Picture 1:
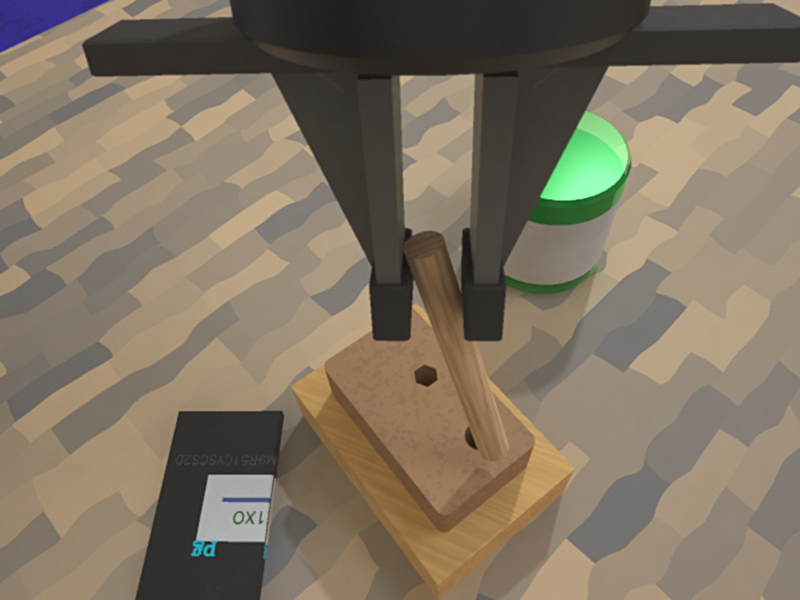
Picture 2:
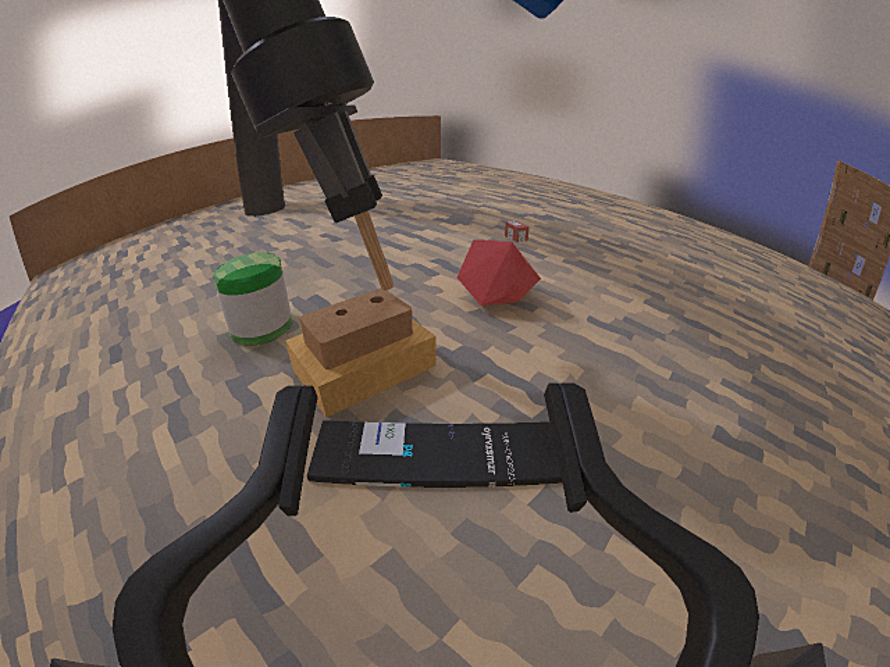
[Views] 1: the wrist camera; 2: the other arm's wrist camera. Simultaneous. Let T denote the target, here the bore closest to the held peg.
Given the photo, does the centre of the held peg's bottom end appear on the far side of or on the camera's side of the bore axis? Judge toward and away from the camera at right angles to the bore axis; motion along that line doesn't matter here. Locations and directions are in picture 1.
camera's side
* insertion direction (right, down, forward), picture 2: [-0.02, 0.83, 0.55]
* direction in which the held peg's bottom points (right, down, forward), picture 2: [0.18, 0.66, 0.73]
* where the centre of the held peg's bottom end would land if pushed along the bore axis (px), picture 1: (491, 458)
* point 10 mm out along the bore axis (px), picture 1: (481, 422)
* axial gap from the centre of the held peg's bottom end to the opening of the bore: 8.8 mm

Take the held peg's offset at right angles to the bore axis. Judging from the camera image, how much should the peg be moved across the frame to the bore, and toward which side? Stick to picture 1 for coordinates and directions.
4.6 mm toward the left

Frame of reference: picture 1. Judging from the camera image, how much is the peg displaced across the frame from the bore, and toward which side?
4.6 mm toward the right
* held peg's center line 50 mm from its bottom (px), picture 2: (364, 222)
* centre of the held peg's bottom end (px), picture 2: (387, 285)
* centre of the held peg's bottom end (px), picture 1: (493, 447)
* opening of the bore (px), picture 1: (479, 435)
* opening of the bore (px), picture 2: (377, 299)

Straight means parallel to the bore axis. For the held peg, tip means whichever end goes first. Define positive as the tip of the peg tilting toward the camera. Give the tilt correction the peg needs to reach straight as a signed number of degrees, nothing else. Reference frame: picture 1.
-8.3

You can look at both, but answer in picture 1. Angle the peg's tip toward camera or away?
away
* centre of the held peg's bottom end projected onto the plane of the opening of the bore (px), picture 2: (388, 297)
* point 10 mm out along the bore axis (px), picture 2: (375, 286)

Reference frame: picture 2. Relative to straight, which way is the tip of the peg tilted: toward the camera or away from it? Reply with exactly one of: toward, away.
away

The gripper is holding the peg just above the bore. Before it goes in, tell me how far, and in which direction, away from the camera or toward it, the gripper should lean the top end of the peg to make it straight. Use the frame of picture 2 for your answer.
12.2 degrees, away from the camera
